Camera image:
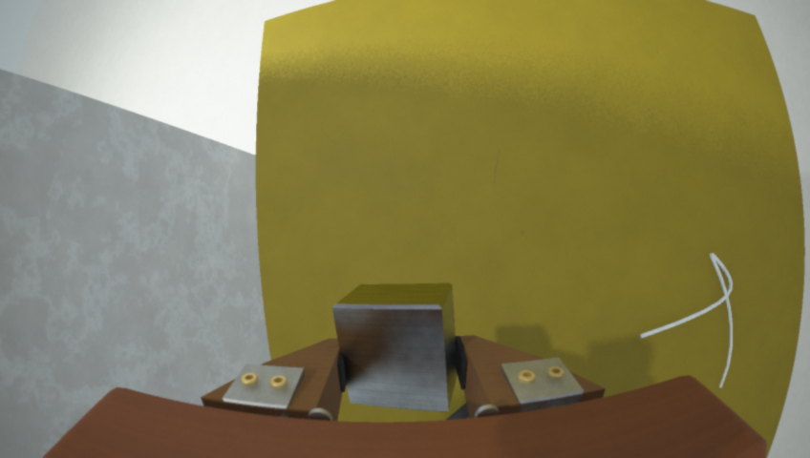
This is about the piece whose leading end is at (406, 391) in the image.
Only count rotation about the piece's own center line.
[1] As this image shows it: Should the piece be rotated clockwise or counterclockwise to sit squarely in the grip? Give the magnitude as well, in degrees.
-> Counterclockwise, 16°
